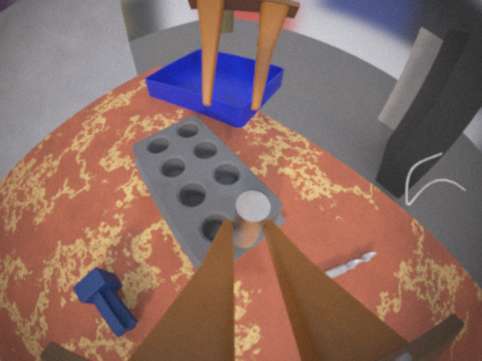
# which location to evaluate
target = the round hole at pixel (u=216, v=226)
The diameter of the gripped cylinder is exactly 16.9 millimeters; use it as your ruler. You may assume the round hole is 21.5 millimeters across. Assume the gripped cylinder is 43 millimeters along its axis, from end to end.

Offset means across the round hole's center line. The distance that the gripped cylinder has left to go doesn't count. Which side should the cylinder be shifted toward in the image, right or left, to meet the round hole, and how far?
Left, 19.6 mm

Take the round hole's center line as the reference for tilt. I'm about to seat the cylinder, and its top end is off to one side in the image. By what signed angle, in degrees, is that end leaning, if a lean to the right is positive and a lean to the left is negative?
2°

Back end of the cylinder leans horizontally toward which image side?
Right

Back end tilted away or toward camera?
away

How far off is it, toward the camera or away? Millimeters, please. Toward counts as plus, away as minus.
+8.5 mm

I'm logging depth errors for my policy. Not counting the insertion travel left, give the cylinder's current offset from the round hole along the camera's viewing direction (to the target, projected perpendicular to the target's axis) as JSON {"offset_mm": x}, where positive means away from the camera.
{"offset_mm": -8.5}
